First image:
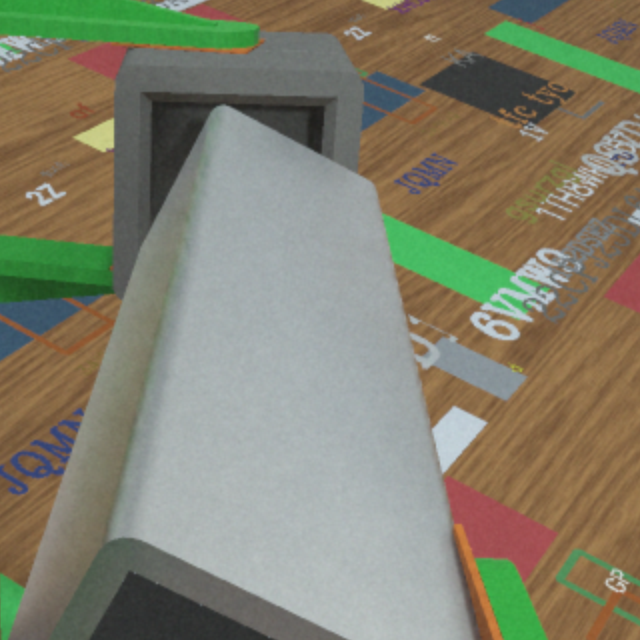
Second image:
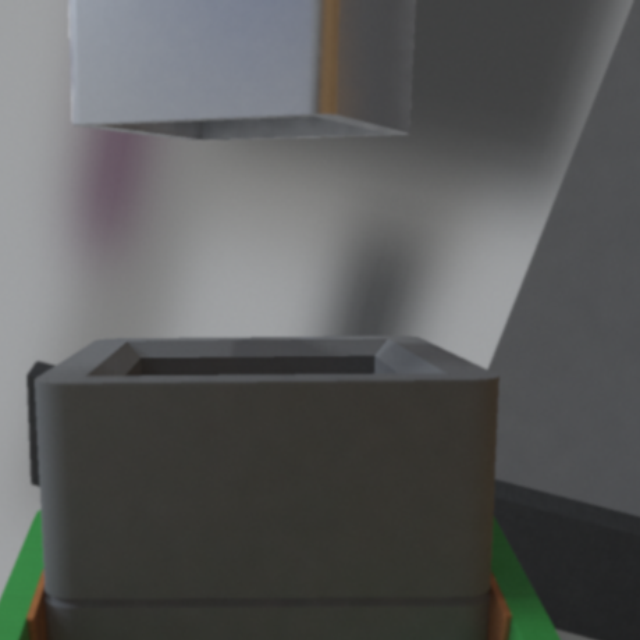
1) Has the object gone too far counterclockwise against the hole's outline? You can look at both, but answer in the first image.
No
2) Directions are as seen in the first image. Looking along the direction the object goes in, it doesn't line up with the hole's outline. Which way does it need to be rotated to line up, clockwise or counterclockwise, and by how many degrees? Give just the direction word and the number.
counterclockwise 25
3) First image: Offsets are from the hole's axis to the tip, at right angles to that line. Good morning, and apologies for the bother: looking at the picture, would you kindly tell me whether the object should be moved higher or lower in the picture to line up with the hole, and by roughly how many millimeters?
Lower, by 1 mm
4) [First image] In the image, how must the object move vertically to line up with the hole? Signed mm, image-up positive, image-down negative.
-1 mm
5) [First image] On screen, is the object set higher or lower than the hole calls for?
higher
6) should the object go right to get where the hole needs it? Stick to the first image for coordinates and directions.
no
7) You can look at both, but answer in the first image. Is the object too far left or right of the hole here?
right
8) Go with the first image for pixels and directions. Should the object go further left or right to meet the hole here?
left
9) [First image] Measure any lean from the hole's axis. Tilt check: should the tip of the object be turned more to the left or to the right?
left
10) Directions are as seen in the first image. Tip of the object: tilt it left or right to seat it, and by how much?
Left by 3°
